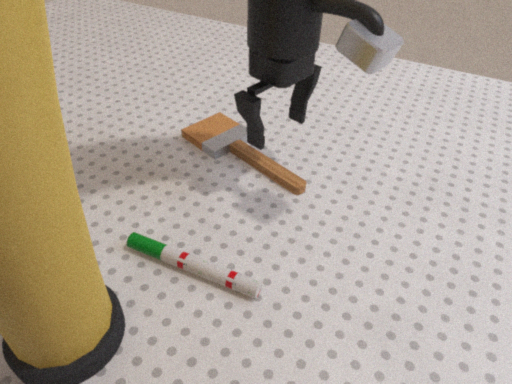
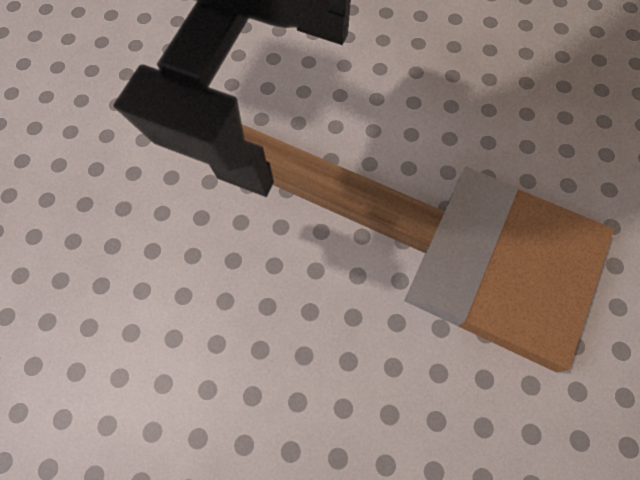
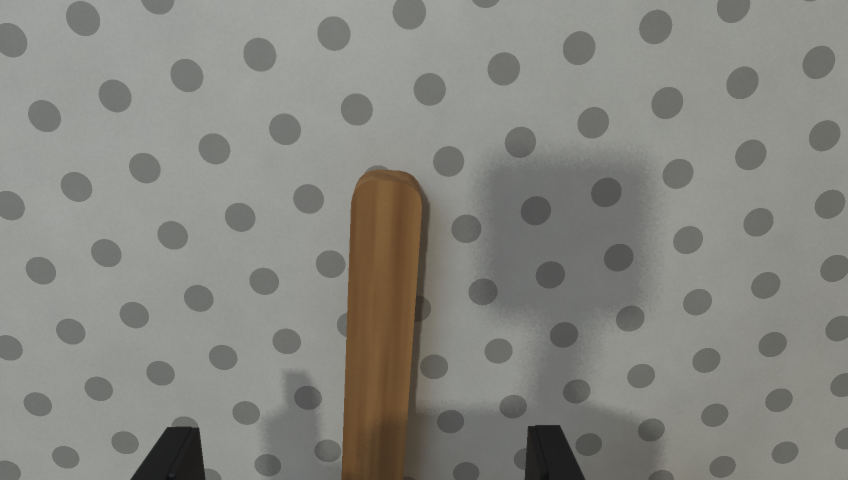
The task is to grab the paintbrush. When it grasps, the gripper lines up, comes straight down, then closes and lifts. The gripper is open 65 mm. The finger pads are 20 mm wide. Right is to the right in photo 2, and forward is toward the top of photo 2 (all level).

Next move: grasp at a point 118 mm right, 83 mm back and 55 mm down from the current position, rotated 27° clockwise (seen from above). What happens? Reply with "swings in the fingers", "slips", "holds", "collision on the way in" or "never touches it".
slips
